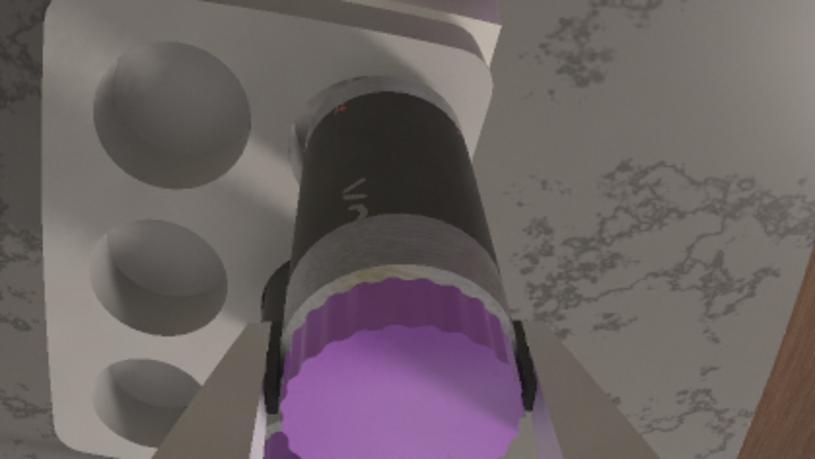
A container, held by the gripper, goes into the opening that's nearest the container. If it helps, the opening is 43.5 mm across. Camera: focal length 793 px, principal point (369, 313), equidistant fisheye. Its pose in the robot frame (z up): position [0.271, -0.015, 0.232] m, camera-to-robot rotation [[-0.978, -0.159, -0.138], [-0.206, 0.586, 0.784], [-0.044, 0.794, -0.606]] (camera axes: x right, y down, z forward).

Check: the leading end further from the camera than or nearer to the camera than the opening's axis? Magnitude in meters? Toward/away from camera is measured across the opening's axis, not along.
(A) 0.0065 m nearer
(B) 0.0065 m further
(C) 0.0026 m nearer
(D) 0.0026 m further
C
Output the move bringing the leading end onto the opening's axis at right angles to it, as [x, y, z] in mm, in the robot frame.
[3.4, 3.4, 0.9]
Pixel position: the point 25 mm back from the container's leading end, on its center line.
(387, 190)
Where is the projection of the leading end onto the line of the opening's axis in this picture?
(369, 155)
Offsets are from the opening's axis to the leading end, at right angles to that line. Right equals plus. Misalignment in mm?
4.2 mm
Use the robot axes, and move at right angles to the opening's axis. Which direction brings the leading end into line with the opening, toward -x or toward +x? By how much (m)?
0.0034 m +x
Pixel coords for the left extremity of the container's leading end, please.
(314, 149)
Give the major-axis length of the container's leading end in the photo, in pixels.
141
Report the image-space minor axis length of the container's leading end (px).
126
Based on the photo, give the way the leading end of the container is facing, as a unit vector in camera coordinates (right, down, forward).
[-0.01, -0.61, 0.79]
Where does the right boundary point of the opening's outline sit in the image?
(450, 148)
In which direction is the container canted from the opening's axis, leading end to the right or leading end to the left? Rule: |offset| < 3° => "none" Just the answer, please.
none
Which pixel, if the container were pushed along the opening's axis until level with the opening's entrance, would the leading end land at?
(384, 142)
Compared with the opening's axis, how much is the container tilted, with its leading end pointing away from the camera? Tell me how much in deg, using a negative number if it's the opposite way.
0
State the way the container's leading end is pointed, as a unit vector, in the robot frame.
[0.00, 0.27, -0.96]
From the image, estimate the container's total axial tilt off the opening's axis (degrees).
0
